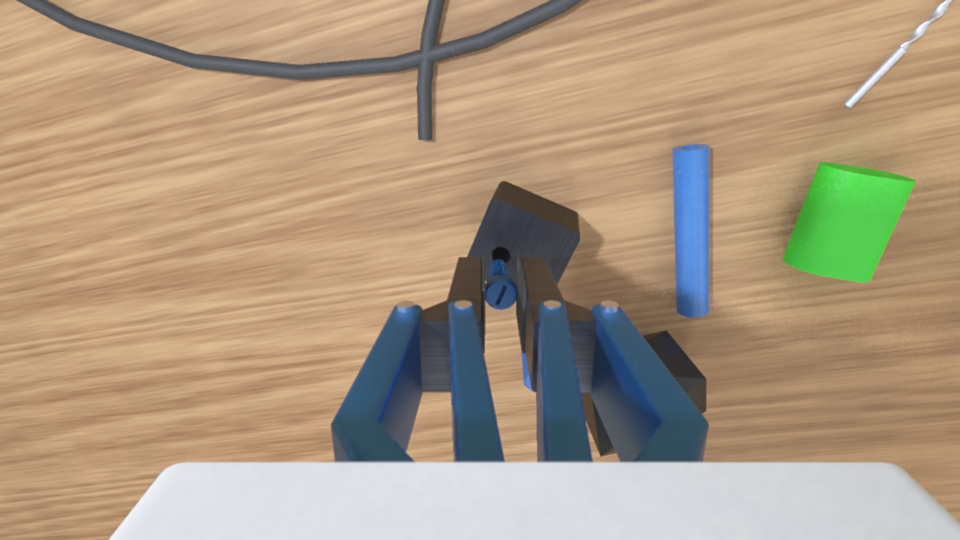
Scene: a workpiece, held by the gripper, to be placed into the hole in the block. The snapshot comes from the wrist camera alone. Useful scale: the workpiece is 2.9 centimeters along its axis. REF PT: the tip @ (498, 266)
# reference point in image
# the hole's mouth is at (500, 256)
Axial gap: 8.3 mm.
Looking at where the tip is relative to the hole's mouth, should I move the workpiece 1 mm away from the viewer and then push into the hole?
Not yet. That move goes the wrong way. Tilt the workpiece's rear end 8 deg to the left and 4 deg away from the viewer, pivoting on its tip. Move the workpiece 1 mm toward the viewer. Then push it straight in.
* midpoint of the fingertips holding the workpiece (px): (500, 285)
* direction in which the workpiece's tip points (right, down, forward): [0.00, -0.35, 0.94]
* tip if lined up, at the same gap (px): (498, 263)
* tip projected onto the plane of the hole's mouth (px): (500, 258)
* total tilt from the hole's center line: 8 deg
